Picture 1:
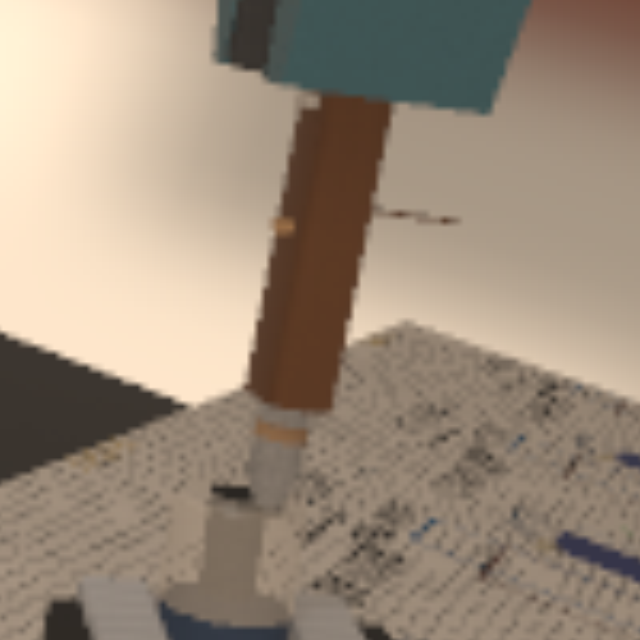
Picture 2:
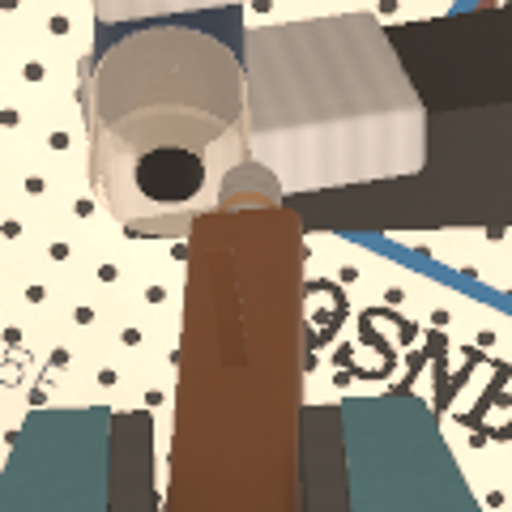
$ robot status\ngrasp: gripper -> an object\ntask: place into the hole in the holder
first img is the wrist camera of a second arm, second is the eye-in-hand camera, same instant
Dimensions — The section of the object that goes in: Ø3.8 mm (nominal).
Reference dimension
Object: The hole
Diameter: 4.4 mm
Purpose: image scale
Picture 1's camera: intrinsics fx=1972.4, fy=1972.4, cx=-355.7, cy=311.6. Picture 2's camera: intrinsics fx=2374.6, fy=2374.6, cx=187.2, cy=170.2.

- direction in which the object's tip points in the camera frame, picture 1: [-0.14, 0.98, 0.16]
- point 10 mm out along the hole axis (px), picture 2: (170, 277)
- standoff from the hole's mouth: 1 mm
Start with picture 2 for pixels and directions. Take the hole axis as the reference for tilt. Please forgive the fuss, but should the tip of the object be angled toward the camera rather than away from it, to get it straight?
Yes
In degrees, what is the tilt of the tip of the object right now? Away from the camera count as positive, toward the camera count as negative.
+4.2°
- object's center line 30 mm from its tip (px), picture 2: (236, 486)
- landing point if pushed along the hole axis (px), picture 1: (265, 514)
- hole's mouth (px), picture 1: (239, 493)
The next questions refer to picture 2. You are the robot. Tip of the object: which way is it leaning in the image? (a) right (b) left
a
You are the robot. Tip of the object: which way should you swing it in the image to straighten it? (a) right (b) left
b
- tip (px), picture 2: (251, 171)
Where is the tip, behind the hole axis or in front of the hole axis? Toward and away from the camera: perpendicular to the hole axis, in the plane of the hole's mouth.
in front
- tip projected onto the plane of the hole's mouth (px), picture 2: (250, 164)
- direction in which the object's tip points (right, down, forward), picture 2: [0.05, -0.54, 0.84]
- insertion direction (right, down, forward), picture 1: [-0.06, 0.97, 0.22]
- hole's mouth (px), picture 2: (169, 175)
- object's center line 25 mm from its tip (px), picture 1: (331, 177)
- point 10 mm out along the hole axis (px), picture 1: (256, 368)
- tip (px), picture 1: (266, 505)
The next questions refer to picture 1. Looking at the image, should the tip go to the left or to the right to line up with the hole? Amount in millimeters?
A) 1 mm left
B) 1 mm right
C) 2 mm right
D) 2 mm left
D
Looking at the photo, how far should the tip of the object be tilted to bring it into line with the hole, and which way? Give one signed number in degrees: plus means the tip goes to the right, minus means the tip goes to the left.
3.1°
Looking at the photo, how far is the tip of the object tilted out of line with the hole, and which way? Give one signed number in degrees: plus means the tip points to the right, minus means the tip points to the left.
-3.1°
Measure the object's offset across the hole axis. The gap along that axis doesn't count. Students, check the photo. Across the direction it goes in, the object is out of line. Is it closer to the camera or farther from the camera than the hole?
Closer
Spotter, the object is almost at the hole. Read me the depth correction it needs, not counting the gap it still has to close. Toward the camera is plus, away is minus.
-5 mm
